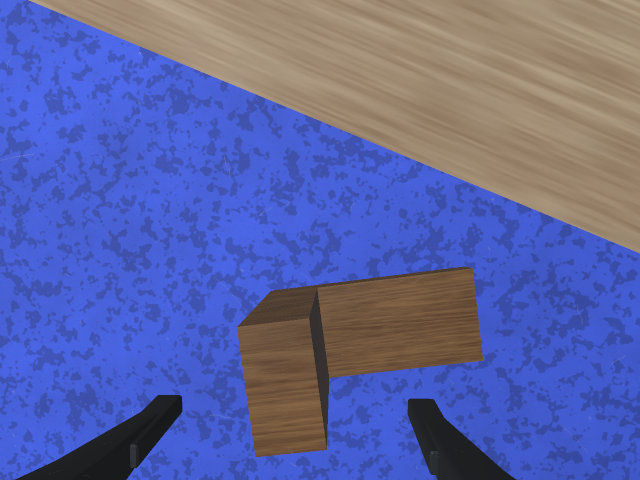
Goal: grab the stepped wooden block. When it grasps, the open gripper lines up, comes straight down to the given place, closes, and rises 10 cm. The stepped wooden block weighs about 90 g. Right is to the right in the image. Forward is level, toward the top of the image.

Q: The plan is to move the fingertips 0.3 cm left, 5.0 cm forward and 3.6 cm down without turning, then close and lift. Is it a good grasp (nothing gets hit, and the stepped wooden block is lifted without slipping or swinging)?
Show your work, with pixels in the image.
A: Open fingertips: (206, 267) and (387, 267)
Their height above the table: 3.4 cm
Way in: clear.
Between the pads: nothing. They close 1.2 cm to the side of it.
Answer: No

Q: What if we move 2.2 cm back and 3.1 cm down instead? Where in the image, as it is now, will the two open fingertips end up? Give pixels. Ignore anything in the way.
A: (211, 415) and (393, 418)

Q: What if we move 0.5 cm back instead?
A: (182, 415) and (407, 419)

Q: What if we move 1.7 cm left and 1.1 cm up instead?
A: (124, 417) and (365, 421)

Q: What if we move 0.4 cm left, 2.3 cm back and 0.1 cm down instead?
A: (174, 458) and (395, 463)

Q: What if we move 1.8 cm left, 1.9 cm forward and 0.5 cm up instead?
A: (130, 360) and (362, 363)

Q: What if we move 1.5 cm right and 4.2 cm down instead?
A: (247, 362) and (420, 364)

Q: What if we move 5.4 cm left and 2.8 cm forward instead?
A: (50, 331) and (270, 333)
